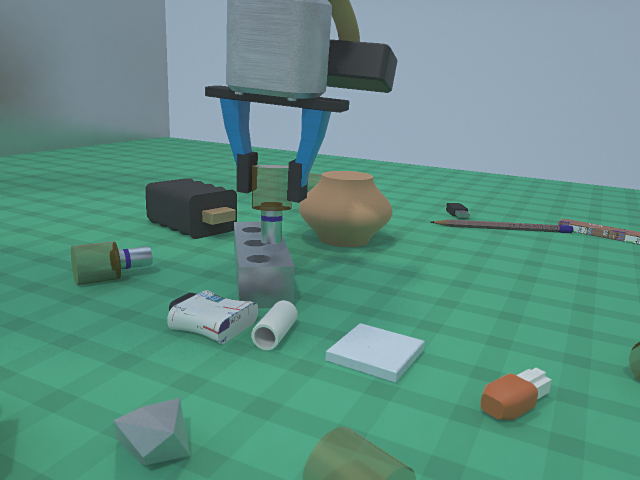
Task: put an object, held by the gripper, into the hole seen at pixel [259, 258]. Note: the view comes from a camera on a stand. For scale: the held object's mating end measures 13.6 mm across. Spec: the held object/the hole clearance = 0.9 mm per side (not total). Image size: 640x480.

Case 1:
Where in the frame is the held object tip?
(271,242)
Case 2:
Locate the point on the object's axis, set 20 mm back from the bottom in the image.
(271,211)
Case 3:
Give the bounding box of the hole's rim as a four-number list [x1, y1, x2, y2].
[246, 254, 271, 262]
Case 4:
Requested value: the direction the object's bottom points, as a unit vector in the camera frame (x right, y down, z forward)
[-0.03, 0.98, 0.20]
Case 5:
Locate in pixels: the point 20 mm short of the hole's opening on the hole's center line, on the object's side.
(259,227)
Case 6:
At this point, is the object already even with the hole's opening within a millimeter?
No
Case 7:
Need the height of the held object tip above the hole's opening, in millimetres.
5.9
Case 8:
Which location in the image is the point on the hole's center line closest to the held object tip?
(259,249)
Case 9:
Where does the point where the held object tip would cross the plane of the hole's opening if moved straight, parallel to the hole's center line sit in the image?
(271,250)
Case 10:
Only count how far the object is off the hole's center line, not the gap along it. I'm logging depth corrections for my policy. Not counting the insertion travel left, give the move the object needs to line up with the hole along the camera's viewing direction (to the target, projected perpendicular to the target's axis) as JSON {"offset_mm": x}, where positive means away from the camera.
{"offset_mm": -16.4}
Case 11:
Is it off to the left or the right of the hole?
right
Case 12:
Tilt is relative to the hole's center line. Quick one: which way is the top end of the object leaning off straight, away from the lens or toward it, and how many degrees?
Away from the lens, 5.3°
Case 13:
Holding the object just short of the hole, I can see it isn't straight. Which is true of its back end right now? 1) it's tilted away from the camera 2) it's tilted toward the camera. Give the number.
1
